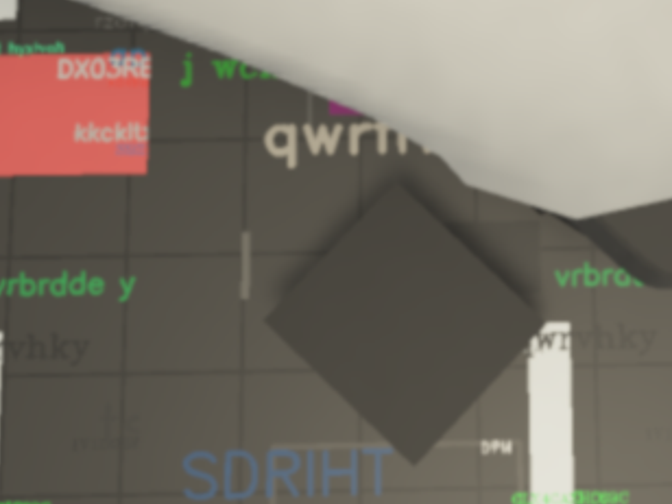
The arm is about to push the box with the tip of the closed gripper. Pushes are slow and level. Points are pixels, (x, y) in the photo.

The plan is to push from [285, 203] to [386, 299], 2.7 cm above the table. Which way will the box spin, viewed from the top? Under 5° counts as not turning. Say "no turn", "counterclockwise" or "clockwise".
no turn
